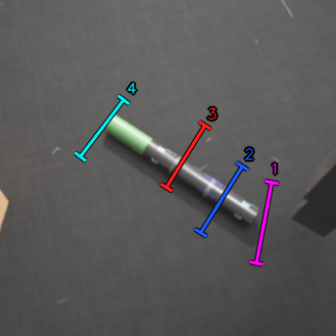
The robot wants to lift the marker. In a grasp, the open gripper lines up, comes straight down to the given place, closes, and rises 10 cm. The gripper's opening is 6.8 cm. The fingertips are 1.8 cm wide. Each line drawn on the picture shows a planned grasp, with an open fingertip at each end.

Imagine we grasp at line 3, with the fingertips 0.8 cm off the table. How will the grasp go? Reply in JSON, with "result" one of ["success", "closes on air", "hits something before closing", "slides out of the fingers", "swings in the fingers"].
{"result": "success"}
